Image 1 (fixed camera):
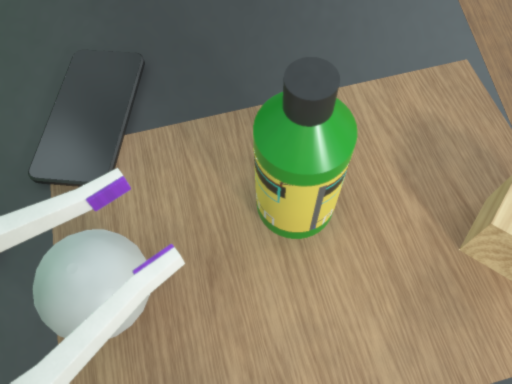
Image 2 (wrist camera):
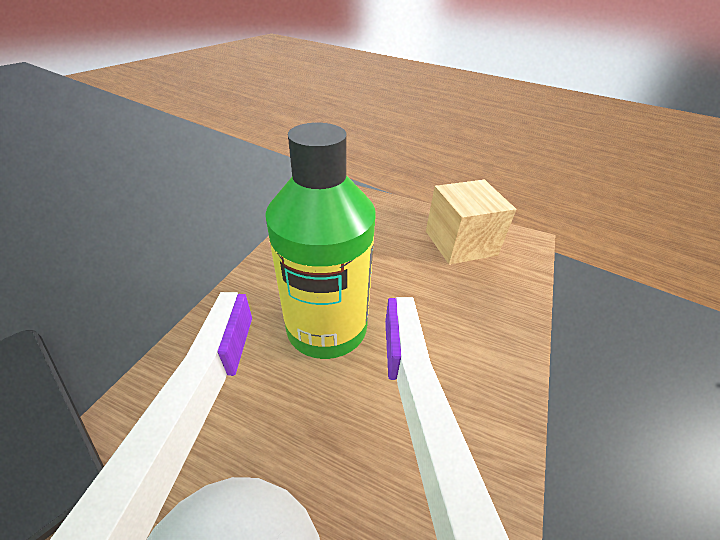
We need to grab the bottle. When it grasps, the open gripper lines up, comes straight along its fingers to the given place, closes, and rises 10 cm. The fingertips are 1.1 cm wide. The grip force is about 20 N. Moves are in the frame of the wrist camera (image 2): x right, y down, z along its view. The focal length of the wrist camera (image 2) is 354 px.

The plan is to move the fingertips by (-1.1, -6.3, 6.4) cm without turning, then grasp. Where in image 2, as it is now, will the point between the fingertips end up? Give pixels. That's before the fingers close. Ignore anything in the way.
(310, 157)

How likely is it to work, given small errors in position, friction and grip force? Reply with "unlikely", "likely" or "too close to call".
unlikely
